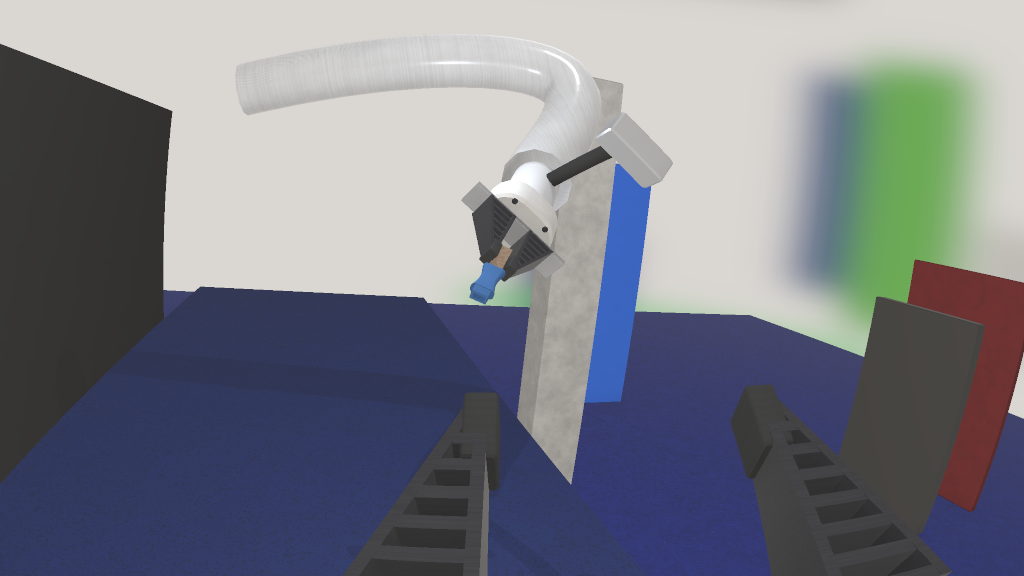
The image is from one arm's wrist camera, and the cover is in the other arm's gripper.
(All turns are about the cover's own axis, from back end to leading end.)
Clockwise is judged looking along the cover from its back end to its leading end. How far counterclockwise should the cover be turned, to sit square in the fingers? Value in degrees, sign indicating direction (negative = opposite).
23
